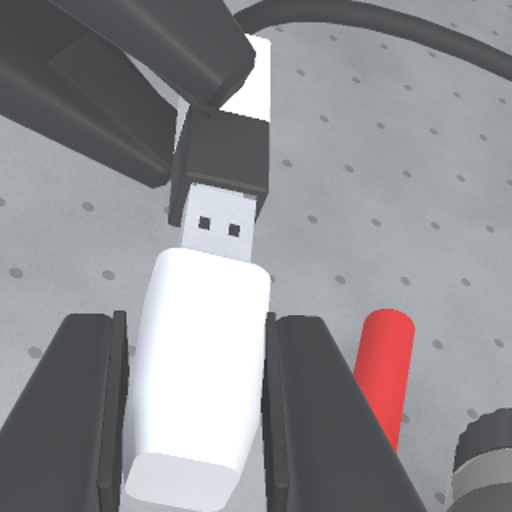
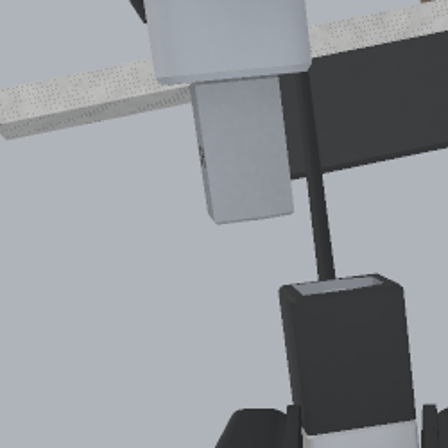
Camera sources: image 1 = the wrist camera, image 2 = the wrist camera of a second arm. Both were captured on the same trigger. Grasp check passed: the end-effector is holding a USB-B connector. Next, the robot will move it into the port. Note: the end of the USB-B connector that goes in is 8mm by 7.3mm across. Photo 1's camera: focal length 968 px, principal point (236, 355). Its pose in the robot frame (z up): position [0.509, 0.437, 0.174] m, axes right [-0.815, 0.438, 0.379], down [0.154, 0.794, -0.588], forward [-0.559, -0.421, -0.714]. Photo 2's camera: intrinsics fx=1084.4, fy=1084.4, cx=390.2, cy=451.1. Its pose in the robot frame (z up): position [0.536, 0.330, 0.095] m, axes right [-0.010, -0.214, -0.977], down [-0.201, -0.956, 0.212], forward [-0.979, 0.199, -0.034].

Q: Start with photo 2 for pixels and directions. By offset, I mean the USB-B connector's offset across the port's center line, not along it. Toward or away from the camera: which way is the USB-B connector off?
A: Toward the camera
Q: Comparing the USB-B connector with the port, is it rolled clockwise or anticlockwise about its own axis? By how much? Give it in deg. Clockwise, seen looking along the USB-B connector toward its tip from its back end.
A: Anticlockwise, 1 deg
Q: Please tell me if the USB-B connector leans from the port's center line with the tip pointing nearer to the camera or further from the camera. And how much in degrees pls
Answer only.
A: Further, 3 deg
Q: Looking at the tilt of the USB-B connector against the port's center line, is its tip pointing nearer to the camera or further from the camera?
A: Further
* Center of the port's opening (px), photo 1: (217, 209)
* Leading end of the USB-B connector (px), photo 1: (216, 211)
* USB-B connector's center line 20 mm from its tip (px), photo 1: (199, 344)
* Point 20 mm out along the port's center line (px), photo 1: (210, 332)
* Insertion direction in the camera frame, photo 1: [0.03, -0.83, 0.56]
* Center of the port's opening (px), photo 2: (338, 284)
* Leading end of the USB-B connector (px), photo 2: (251, 215)
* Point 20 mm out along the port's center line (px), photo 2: (312, 66)
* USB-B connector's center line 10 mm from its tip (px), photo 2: (236, 102)
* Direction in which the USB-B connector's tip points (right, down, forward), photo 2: [0.09, 0.94, 0.33]
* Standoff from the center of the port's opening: 7.5 mm
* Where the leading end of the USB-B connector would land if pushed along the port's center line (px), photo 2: (262, 297)
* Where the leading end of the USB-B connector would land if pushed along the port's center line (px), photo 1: (219, 167)
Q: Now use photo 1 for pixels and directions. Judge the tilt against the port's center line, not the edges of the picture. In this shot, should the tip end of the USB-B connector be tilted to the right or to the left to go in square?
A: It should be tilted to the left.
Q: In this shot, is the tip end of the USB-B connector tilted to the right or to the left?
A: It's tilted to the right.
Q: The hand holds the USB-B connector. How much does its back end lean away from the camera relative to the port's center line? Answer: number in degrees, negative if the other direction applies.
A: -1
